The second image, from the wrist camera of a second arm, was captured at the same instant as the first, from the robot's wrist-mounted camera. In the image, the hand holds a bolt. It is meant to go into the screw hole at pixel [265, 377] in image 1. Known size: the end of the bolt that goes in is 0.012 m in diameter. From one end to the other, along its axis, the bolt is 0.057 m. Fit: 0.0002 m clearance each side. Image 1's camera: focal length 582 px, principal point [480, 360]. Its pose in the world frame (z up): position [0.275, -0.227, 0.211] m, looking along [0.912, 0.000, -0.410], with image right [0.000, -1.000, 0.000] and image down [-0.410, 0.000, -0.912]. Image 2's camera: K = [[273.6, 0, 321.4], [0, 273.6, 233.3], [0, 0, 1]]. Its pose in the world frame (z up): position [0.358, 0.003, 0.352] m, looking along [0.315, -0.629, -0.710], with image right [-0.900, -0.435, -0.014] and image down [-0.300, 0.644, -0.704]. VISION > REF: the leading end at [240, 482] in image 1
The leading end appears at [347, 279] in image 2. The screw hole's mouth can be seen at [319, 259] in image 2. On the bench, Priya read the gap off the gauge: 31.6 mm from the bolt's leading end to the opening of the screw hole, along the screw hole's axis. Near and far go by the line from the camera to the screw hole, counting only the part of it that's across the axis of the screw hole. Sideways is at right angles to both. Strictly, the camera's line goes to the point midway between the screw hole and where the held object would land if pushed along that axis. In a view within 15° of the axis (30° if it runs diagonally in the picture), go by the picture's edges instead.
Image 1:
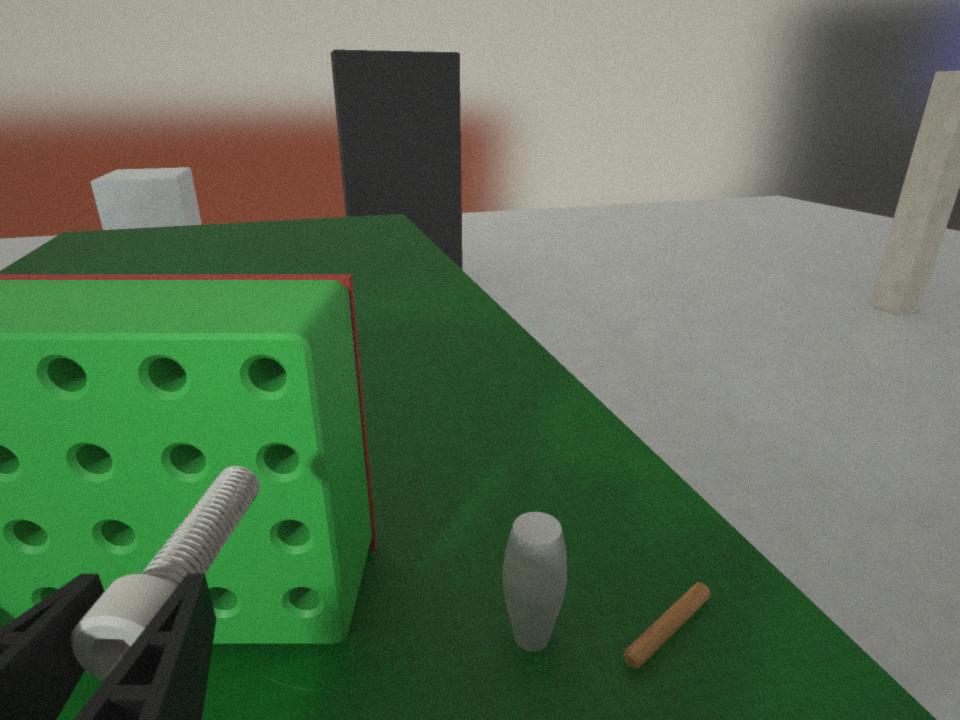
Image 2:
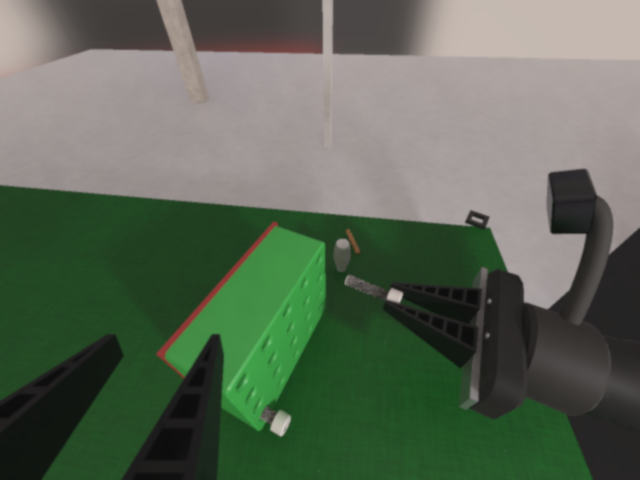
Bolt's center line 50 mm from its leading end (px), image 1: [136, 626]
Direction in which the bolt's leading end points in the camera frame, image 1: [0.05, -0.39, 0.92]
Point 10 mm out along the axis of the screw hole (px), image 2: [328, 262]
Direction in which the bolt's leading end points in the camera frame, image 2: [-0.88, -0.32, 0.35]
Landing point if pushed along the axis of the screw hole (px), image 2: [320, 269]
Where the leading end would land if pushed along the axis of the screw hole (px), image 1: [275, 425]

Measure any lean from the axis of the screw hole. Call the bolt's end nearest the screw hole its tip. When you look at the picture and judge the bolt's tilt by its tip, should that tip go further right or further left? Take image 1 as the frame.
The tip should go further left.

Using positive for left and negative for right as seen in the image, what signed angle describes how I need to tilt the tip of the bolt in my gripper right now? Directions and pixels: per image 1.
3°

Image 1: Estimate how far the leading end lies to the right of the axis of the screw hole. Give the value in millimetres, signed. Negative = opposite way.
11.3

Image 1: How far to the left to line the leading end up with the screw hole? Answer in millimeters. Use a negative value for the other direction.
11.3

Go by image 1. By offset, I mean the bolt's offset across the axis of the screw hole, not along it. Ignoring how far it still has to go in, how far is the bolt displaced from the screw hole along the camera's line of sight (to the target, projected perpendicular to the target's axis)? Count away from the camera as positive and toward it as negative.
+13.6 mm

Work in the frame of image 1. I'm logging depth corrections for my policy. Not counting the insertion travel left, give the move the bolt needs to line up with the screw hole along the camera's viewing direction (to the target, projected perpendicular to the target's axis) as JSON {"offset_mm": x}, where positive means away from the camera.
{"offset_mm": -13.6}

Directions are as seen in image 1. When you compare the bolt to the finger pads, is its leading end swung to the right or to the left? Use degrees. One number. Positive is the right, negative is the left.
3
